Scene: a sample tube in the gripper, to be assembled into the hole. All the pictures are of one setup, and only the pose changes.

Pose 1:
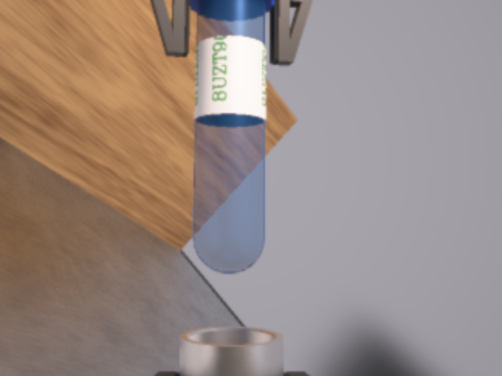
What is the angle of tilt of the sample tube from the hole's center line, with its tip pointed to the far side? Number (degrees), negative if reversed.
1
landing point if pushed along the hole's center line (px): [228, 332]

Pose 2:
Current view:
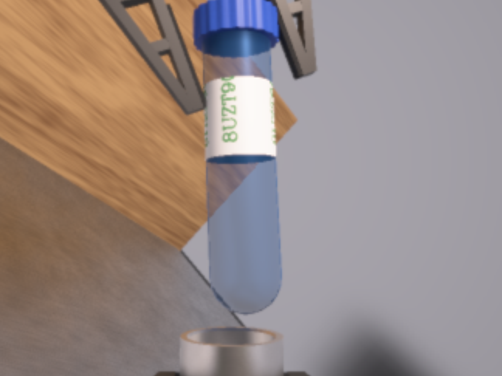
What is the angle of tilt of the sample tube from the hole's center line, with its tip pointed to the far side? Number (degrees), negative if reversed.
0
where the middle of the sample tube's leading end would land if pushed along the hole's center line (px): [247, 332]
